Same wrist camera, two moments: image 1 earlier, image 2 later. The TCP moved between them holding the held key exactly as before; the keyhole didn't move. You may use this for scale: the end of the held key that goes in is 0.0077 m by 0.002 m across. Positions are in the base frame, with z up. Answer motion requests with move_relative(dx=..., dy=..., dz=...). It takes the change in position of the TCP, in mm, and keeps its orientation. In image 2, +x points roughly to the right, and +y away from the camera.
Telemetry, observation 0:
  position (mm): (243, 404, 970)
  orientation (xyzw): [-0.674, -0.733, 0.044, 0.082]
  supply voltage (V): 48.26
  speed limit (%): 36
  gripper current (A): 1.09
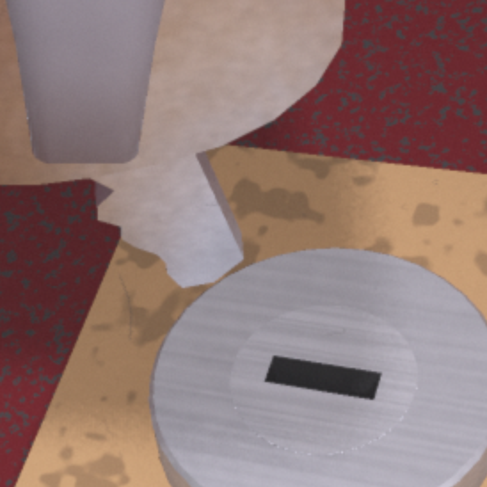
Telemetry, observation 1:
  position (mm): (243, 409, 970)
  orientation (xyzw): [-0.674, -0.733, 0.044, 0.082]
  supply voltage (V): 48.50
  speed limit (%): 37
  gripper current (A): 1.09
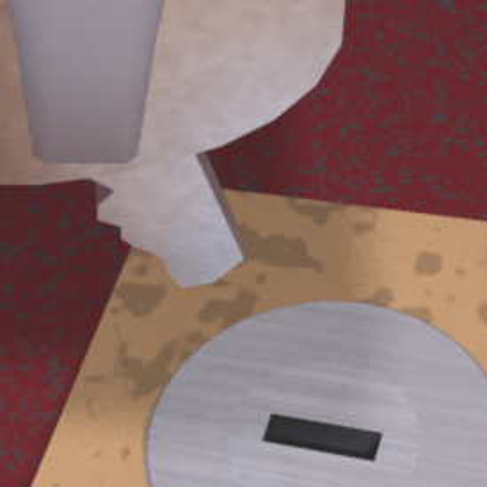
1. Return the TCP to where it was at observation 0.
move_relative(dx=0, dy=-5, dz=0)
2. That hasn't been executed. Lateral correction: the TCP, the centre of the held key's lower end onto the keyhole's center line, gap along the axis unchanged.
move_relative(dx=9, dy=-9, dz=0)
